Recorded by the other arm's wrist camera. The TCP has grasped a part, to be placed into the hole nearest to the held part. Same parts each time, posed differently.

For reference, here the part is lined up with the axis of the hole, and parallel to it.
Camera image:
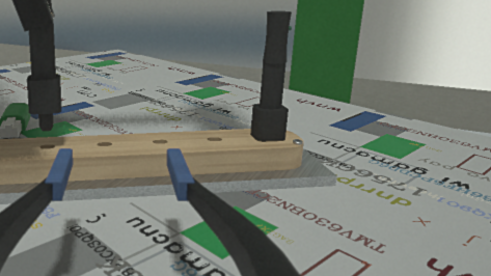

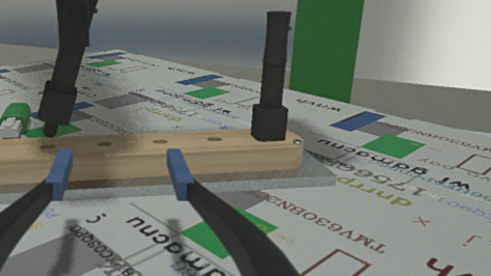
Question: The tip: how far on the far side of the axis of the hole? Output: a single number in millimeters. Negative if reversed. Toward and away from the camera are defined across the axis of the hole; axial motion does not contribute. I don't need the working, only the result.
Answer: 1.7

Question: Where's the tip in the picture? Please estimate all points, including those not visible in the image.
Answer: (48, 135)

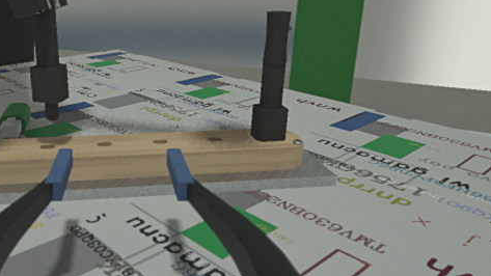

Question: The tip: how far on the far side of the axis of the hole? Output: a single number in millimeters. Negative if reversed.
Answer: 0.6

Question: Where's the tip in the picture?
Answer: (52, 119)

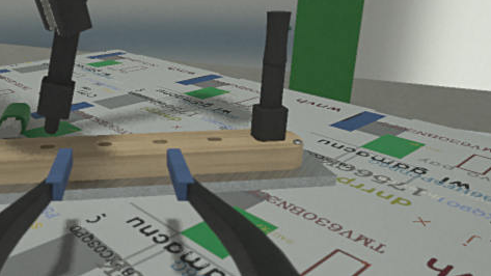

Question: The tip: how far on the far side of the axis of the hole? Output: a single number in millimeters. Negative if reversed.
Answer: -1.3

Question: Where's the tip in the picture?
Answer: (50, 132)
